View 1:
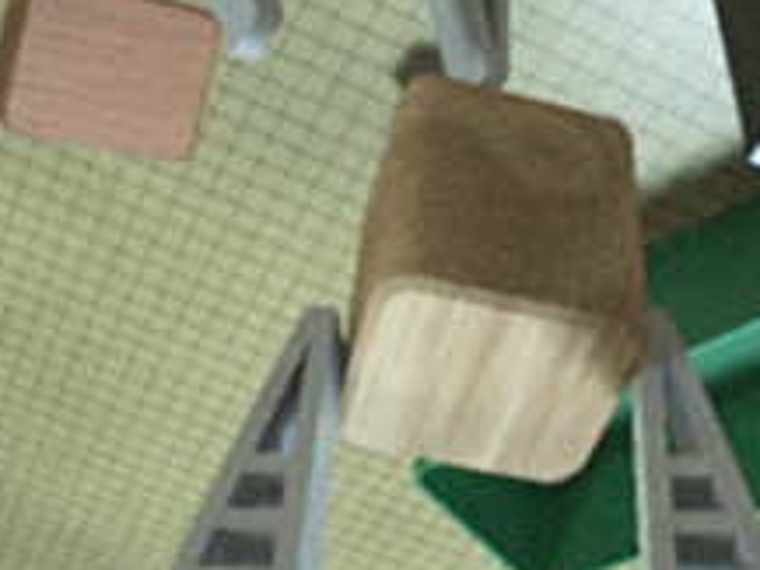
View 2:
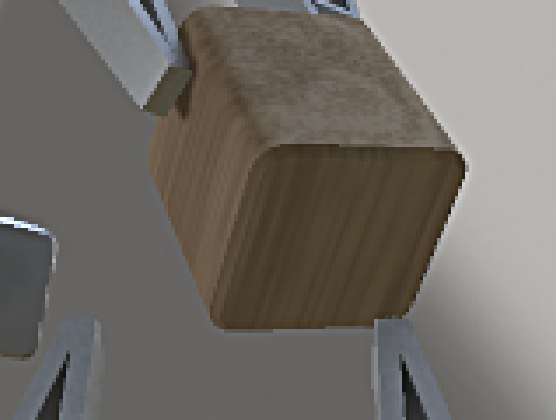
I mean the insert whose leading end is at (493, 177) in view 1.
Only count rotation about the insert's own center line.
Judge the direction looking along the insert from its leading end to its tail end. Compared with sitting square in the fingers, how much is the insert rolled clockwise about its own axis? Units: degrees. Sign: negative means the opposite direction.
-18
